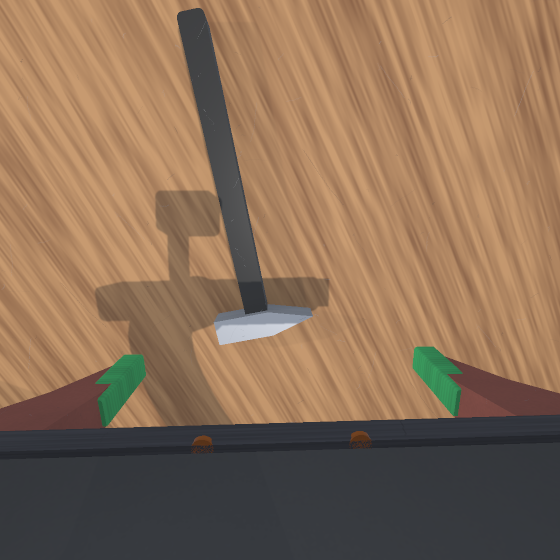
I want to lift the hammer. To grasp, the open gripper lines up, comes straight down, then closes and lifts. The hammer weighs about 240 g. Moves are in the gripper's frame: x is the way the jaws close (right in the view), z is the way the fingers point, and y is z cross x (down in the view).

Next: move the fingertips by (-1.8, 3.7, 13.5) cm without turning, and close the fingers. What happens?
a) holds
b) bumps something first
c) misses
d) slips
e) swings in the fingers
d

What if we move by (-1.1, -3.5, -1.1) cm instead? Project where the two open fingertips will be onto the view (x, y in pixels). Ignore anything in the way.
(84, 287) and (404, 279)

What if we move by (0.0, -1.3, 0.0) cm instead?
(141, 334) and (415, 327)

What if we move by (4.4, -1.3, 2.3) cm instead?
(256, 312) and (485, 306)

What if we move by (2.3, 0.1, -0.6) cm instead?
(198, 374) and (477, 366)
